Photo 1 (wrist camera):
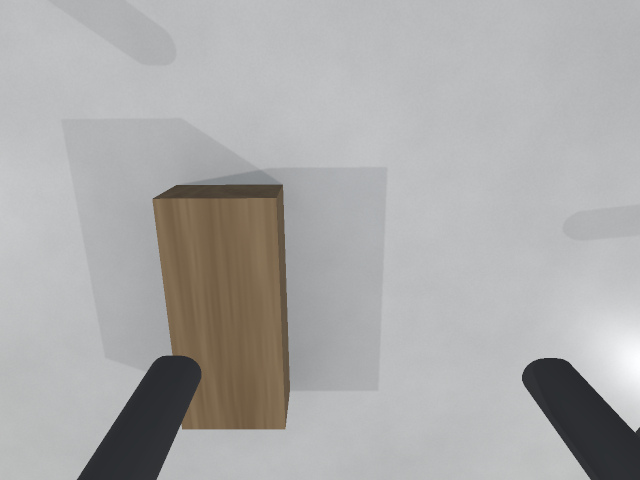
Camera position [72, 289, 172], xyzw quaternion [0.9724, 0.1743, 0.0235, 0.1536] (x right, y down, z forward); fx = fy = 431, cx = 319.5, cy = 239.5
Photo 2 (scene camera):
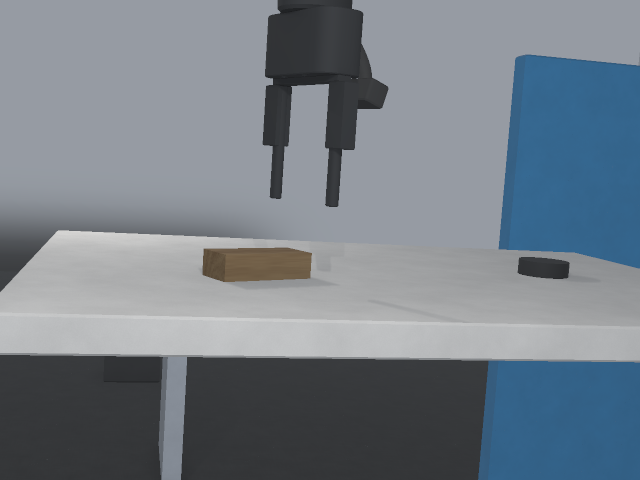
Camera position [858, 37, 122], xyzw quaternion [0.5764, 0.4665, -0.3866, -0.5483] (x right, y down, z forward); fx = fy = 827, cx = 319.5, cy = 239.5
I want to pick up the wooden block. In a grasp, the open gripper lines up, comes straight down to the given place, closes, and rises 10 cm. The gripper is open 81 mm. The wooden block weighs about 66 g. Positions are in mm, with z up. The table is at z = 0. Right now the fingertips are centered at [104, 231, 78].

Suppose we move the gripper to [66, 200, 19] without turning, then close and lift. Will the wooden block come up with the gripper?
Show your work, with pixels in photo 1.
Open fingertips: [130, 316] and [333, 317]
Their height above the table: 19 mm
Way in: clear.
The fingers overlap it by 7 mm from their tips.
Width at the pads: 42 mm
Once gripped, the pads press on it head-on.
Weight: about 66 g
Center of mass: [231, 308], 1 mm horizontally from the middle of where it's gripped
The pads can hold that.
Answer: Yes.

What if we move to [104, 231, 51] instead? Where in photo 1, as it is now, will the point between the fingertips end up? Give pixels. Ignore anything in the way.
[354, 320]
